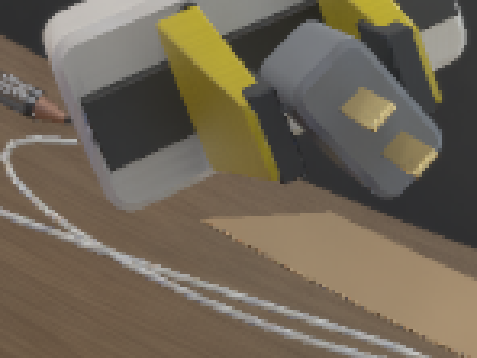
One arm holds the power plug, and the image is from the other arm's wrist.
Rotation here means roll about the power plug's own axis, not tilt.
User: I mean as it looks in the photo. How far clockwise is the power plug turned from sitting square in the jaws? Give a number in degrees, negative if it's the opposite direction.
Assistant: -21
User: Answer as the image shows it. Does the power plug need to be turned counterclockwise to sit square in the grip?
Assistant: no
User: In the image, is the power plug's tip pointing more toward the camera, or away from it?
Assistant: toward
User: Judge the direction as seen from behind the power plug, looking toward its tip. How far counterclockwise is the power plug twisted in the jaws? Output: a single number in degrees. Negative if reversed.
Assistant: -21
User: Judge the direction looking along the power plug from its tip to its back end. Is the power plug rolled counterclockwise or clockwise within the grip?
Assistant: counterclockwise
